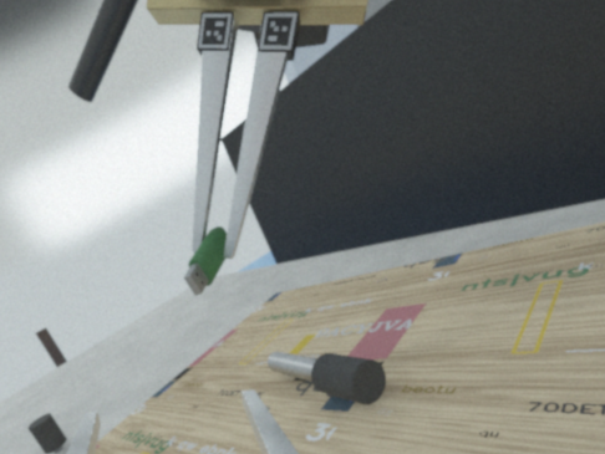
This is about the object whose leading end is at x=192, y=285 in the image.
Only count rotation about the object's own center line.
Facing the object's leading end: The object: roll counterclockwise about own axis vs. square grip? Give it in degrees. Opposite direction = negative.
+32
